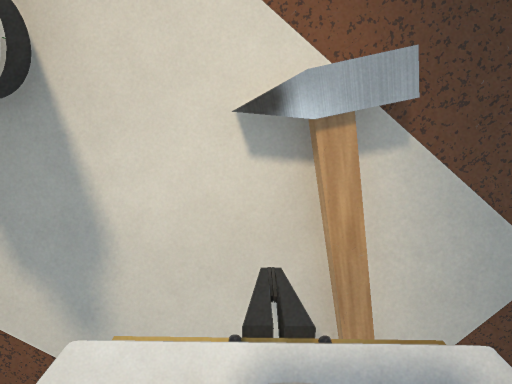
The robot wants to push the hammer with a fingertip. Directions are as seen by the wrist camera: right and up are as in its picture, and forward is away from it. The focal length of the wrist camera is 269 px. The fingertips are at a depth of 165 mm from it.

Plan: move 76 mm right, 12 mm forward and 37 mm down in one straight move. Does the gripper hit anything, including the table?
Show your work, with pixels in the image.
Path of the gripper's tip: (270, 270) to (384, 321)
Height above the table: 14 mm to 14 mm
After 40 mm, a finger hits the hammer at (338, 295).
Answer: Yes.

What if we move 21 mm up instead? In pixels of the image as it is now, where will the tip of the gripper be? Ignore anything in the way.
(270, 235)

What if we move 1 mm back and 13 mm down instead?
(270, 291)

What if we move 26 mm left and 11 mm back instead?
(226, 275)
